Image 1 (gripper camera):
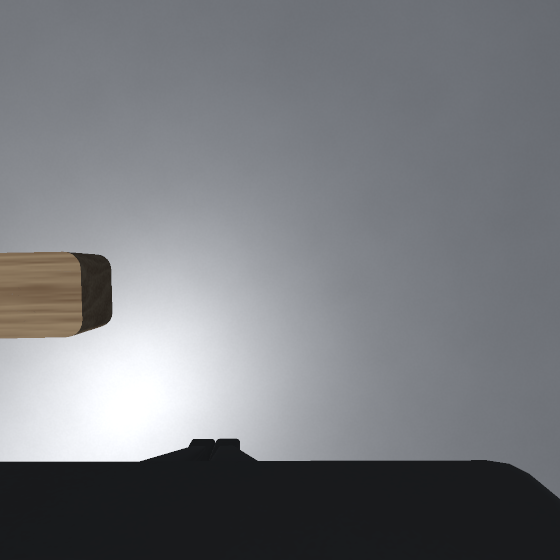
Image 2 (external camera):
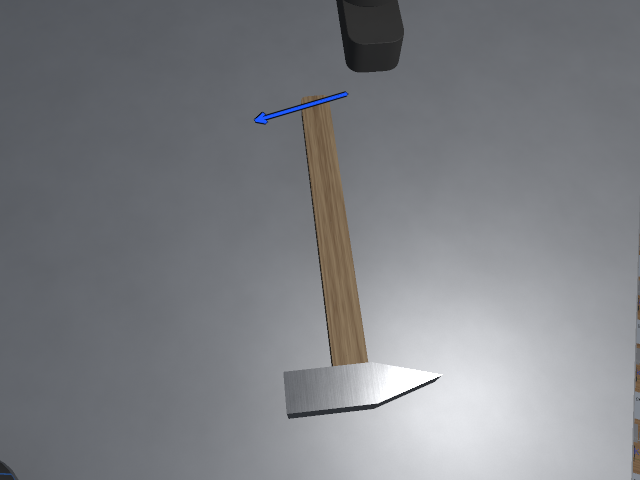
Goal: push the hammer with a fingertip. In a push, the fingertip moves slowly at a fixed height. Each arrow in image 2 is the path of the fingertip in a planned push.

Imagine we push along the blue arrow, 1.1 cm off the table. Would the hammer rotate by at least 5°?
Yes
